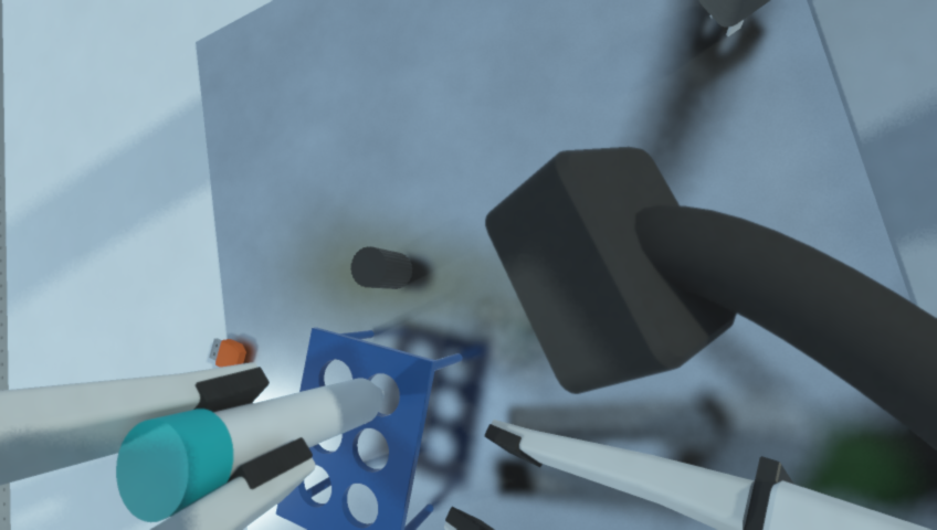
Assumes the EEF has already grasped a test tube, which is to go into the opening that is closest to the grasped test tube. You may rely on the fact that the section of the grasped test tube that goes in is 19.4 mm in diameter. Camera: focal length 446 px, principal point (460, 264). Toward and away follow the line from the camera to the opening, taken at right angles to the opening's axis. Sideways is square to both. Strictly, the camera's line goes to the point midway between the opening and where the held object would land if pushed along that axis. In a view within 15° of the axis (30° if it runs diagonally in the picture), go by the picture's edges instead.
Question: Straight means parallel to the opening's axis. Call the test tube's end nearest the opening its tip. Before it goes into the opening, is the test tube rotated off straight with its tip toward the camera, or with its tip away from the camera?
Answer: It's rotated with its tip away from the camera.

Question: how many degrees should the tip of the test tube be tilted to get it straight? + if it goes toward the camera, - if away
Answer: +3°
